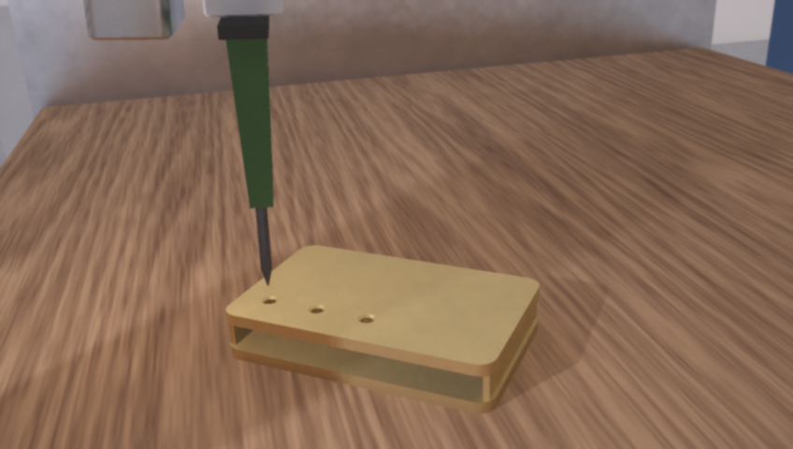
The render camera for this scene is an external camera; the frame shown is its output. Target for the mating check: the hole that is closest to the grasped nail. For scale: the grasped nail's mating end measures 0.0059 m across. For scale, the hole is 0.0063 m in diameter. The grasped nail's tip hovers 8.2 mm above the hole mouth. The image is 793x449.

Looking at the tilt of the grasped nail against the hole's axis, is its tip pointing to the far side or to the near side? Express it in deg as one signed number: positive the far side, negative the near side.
-16.6

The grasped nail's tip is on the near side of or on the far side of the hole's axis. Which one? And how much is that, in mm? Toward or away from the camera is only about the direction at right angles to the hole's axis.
far side, 0.2 mm

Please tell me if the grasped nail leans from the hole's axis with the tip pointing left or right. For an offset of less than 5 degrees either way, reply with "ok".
ok

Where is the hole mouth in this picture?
[269, 300]

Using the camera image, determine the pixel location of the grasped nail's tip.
[268, 285]

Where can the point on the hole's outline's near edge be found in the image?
[270, 302]

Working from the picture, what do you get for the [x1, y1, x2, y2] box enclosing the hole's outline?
[263, 297, 276, 303]

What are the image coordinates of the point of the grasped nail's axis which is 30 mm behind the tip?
[262, 226]

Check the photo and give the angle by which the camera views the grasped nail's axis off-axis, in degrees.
80.1 degrees

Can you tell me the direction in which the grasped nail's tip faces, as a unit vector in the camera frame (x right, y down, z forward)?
[0.07, 0.99, 0.11]

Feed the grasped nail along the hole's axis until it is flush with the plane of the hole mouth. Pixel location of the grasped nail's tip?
[269, 299]

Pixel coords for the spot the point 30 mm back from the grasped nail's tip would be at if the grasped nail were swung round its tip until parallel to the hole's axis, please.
[261, 230]
